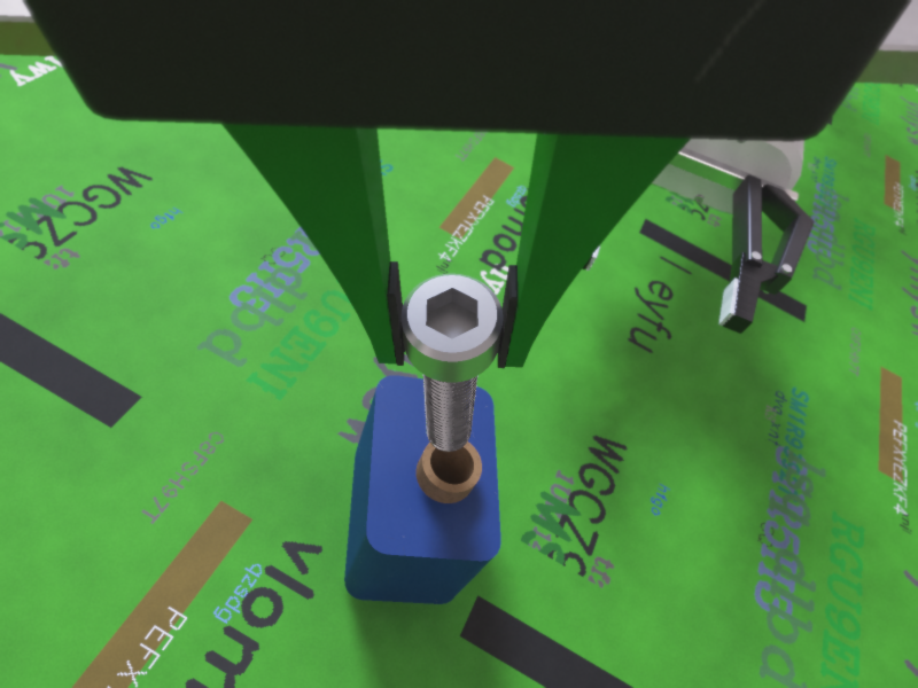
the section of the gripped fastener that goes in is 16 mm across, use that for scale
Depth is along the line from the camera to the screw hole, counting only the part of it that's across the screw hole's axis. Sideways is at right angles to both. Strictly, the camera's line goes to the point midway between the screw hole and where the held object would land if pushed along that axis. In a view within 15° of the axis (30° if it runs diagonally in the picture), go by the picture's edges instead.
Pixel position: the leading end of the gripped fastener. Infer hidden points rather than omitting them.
(449, 430)
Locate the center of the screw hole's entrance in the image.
(452, 463)
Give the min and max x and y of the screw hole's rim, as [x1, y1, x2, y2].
[430, 442, 474, 484]
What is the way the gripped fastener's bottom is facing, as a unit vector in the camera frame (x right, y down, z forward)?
[-0.02, 0.47, 0.88]
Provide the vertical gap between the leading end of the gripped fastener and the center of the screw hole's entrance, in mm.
15 mm
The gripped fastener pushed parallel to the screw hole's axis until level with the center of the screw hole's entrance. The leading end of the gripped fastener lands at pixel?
(438, 449)
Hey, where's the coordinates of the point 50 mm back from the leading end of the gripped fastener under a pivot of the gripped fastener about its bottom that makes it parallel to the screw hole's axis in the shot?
(492, 351)
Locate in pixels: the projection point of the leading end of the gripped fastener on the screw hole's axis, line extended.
(463, 444)
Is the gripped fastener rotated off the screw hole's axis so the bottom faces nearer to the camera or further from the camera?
Further
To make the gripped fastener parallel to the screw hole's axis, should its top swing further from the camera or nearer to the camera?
Further
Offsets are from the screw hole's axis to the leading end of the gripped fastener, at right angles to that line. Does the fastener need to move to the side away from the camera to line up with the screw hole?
No
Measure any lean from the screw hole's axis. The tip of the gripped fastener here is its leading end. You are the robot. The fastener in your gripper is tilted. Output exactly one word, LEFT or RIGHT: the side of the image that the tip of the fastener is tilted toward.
RIGHT
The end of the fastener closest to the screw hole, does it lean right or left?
It leans right.
